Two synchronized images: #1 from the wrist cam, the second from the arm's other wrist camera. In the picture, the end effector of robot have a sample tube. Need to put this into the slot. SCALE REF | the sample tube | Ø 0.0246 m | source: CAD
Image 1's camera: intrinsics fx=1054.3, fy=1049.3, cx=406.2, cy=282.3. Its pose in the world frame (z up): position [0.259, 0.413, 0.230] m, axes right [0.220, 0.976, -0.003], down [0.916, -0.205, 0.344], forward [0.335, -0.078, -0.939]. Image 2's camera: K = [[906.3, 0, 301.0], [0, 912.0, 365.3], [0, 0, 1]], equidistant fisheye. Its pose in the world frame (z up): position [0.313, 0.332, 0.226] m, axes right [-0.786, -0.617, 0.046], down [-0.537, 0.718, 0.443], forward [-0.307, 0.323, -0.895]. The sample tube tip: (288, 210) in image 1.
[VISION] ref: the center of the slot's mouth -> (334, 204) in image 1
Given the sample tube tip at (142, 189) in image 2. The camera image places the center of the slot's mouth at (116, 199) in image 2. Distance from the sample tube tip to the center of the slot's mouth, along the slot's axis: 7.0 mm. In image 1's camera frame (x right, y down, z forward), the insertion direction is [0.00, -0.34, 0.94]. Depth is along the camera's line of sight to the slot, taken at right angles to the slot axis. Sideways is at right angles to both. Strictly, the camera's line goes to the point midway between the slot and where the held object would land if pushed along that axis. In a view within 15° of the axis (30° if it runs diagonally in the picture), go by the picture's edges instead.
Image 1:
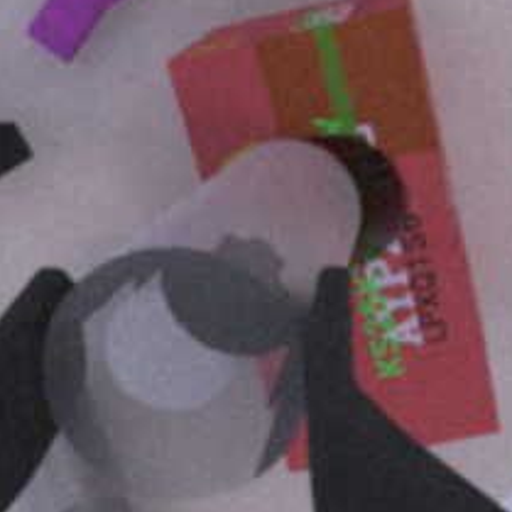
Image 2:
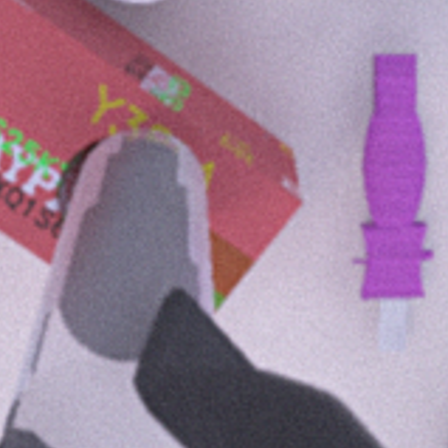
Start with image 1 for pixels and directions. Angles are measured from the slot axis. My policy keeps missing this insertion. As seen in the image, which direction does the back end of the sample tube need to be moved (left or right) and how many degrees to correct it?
Right, 2 degrees
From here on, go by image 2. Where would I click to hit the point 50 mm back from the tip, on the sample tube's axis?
(127, 305)
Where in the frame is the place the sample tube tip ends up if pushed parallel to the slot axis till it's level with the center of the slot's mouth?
(146, 179)
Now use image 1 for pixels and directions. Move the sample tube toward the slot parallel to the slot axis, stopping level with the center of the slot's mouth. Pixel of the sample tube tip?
(292, 199)
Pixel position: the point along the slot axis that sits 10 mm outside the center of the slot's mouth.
(330, 220)
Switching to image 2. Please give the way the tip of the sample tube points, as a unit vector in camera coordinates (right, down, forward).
[-0.12, -0.51, 0.85]
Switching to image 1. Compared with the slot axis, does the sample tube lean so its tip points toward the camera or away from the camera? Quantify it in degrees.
Away, 5°
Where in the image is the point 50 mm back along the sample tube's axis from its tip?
(240, 282)
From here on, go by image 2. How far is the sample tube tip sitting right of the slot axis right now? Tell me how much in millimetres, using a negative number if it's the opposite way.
4
